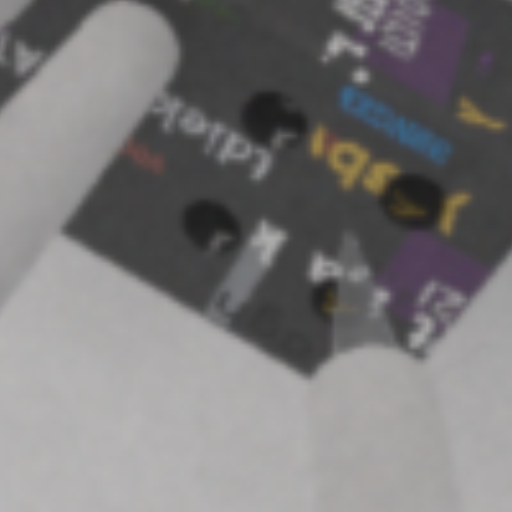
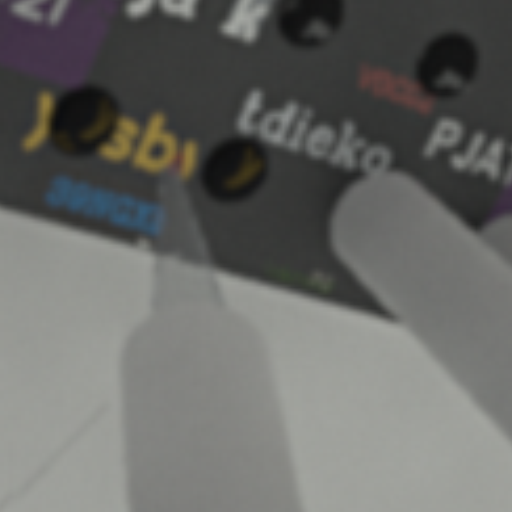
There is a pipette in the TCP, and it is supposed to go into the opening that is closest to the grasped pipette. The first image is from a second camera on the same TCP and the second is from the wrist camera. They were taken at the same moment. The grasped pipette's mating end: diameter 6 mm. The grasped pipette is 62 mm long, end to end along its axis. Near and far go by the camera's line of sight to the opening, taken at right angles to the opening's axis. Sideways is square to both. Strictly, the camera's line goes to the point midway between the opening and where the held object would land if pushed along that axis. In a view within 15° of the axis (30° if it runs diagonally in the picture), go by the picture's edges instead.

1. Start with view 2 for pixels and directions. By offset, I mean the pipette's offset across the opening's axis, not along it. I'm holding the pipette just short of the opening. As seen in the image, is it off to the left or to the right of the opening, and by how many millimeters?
To the right, 3 mm

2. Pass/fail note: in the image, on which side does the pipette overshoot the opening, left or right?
Right

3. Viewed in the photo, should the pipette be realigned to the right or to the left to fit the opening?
Left

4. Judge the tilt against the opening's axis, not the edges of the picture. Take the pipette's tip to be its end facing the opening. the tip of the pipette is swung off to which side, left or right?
right

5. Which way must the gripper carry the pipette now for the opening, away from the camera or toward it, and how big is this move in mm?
Toward the camera, 3 mm.

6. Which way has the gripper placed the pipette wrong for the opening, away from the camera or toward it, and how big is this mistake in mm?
Away from the camera, 3 mm.
